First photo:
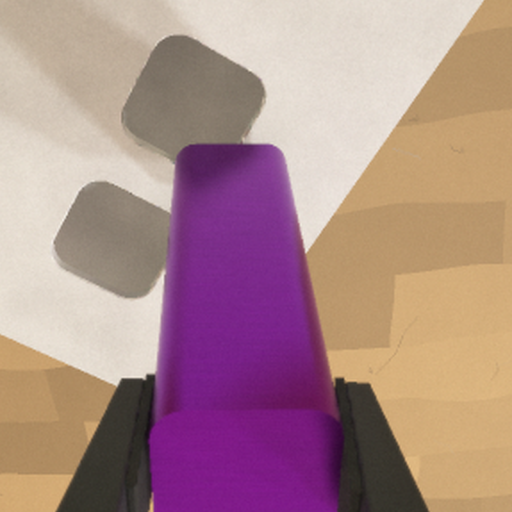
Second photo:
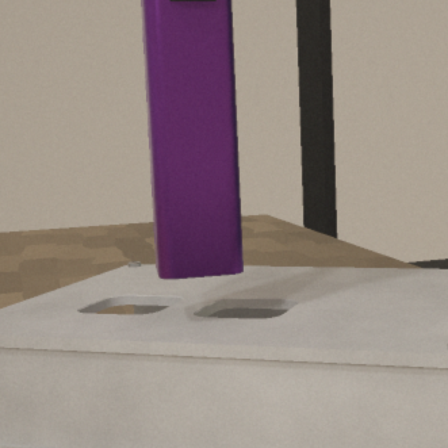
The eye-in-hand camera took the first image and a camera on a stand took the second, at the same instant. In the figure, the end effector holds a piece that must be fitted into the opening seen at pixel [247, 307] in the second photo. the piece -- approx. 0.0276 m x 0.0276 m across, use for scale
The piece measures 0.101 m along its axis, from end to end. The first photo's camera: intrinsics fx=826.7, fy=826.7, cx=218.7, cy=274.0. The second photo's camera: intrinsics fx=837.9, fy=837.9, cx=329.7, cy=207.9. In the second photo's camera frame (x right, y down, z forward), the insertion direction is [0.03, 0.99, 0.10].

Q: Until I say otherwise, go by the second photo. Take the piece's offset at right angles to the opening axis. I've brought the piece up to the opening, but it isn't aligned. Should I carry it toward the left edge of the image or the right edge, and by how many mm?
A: The right edge, 15.9 mm
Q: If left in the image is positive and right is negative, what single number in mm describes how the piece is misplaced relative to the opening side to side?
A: +15.9 mm
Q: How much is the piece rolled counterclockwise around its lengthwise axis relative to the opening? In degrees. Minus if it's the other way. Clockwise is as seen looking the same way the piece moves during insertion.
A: 30
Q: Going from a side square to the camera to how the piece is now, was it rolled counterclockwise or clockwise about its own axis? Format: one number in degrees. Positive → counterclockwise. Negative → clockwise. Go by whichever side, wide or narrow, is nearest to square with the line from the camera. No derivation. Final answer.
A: 5
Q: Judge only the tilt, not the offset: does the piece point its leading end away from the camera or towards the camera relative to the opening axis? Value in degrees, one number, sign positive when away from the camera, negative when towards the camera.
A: 1
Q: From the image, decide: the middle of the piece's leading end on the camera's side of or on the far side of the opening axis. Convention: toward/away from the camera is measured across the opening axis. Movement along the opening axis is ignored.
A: camera's side
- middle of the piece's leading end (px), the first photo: (230, 195)
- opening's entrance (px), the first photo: (192, 108)
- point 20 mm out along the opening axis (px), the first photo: (188, 134)
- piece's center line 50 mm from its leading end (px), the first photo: (236, 299)
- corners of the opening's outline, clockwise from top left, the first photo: (166, 24), (275, 85), (215, 184), (111, 129)
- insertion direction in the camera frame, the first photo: [0.01, -0.50, 0.87]
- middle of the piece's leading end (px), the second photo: (199, 269)
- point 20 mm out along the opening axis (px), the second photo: (244, 251)
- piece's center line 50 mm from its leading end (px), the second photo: (191, 119)
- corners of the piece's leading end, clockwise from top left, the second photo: (155, 264), (234, 258), (246, 273), (159, 280)
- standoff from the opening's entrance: 16.7 mm
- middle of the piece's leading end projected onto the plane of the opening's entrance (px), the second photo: (201, 317)
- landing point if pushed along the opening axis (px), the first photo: (230, 169)
